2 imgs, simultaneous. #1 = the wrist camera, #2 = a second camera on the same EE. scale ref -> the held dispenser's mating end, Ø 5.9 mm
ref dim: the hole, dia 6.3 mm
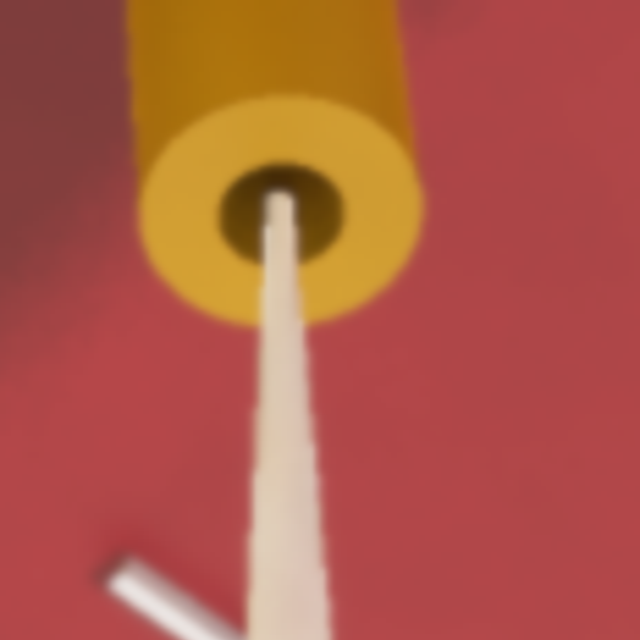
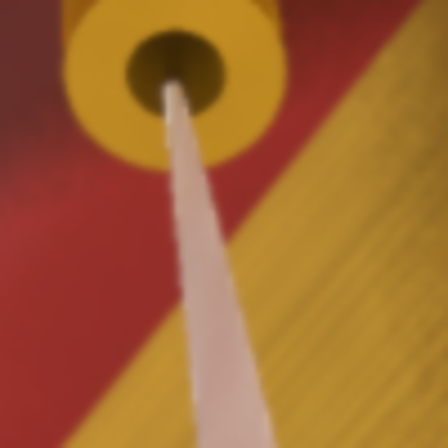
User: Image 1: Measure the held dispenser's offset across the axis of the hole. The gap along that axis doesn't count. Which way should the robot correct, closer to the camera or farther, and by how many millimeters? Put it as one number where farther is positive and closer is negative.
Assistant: +1.0 mm

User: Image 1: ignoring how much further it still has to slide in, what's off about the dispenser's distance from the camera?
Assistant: it's too close

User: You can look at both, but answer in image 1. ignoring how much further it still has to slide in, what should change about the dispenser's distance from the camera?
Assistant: make it farther

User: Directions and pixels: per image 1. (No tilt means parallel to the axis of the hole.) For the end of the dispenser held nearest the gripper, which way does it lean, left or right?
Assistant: left
